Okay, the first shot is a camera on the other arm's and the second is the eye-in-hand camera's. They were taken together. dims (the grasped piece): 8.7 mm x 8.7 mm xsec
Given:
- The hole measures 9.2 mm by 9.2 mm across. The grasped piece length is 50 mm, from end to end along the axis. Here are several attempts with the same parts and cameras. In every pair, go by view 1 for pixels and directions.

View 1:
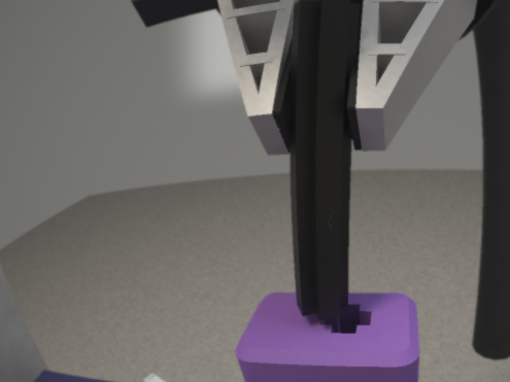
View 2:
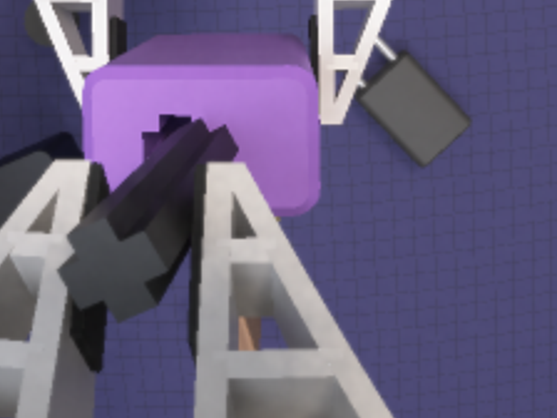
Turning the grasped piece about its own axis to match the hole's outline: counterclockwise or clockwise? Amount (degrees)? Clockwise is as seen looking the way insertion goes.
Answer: 28° clockwise
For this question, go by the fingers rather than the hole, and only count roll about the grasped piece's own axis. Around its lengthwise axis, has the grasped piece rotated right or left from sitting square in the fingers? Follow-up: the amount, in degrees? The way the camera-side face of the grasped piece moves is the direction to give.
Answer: 28° right
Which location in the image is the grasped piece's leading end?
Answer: (322, 305)

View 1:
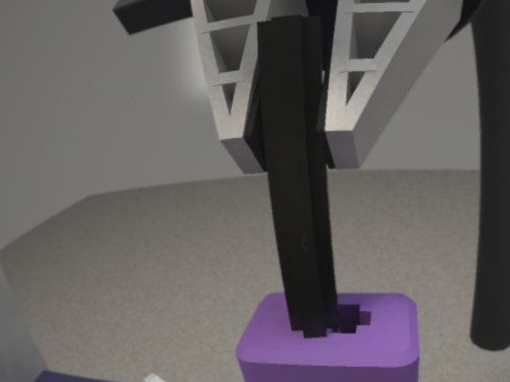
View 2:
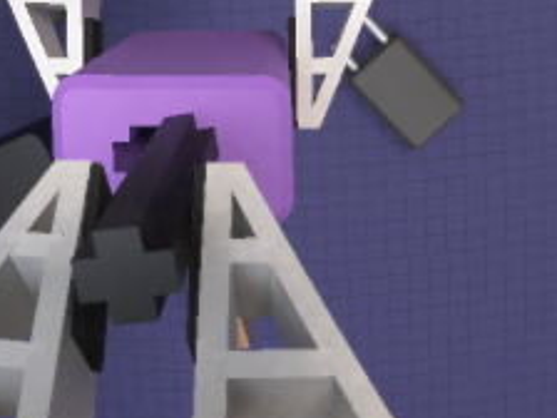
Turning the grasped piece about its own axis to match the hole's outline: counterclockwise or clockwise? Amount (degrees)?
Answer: 9° clockwise
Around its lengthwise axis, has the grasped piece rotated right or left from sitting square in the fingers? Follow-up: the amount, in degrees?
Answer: 9° right
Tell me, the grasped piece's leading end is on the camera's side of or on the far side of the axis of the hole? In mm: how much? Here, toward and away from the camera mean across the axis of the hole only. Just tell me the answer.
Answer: 0.7 mm to the camera's side
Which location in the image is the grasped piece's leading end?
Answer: (315, 323)

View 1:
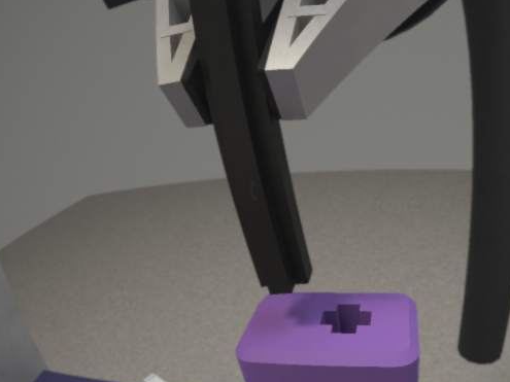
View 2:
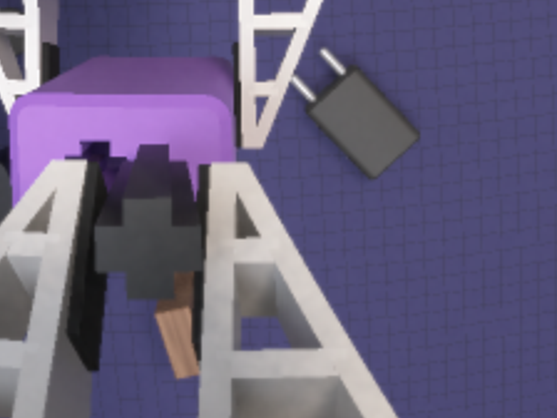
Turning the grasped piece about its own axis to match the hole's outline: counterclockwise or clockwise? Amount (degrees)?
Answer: 0°
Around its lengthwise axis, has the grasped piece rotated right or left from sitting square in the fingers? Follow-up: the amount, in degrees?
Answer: 0°
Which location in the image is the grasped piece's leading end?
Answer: (287, 278)
